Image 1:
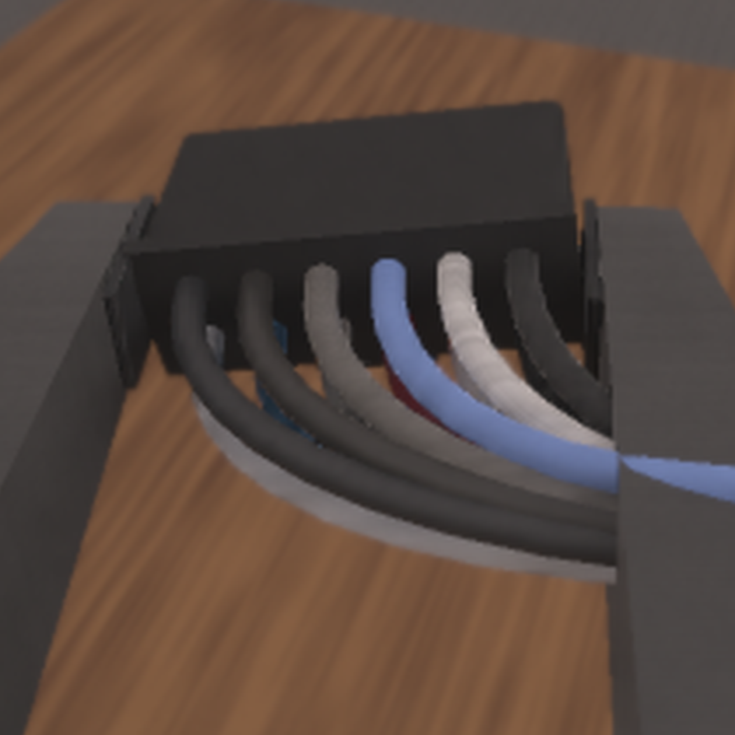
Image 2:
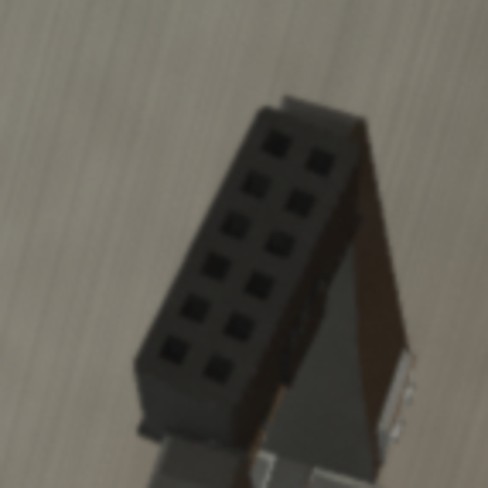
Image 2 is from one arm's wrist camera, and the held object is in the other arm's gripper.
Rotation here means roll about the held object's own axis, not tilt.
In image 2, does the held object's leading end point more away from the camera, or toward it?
toward
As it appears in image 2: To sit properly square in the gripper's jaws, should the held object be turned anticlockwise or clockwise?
anticlockwise
